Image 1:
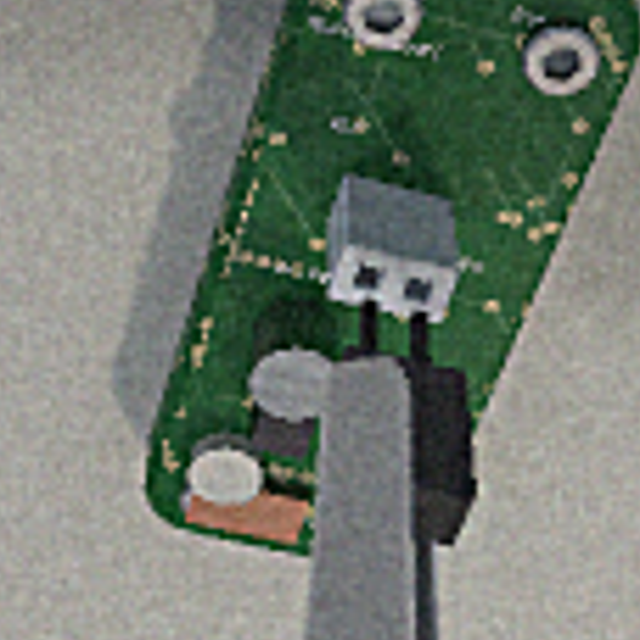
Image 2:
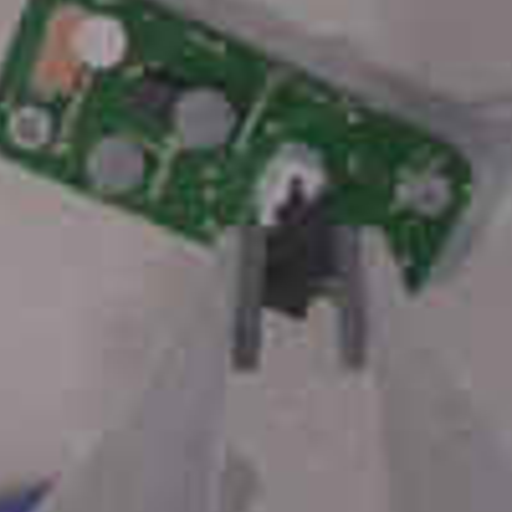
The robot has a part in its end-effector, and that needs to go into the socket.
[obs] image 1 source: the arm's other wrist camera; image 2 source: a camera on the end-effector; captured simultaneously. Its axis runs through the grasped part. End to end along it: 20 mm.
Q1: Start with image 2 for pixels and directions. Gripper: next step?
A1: It's lined up and straight, so guide it straight in.
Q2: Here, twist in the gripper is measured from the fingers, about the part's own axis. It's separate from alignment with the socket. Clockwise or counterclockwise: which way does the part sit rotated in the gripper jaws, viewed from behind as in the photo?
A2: Clockwise
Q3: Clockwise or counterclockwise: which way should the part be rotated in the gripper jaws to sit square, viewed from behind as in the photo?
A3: Counterclockwise
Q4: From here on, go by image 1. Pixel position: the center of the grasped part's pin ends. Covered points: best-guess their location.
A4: (393, 310)
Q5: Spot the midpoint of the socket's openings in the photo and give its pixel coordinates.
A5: (393, 284)
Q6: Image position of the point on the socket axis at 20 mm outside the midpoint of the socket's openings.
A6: (401, 473)
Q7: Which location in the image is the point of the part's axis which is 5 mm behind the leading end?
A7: (395, 355)
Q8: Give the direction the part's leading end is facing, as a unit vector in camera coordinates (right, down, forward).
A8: [-0.02, -0.64, 0.77]
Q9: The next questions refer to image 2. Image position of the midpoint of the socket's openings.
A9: (291, 199)
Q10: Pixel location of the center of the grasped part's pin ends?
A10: (290, 206)
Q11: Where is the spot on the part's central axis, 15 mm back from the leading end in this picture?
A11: (296, 257)
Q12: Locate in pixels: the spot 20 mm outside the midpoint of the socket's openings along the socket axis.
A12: (299, 267)
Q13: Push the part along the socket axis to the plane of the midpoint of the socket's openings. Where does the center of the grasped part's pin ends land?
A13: (289, 198)
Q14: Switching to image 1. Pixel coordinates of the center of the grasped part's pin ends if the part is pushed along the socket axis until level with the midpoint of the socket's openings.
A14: (392, 286)
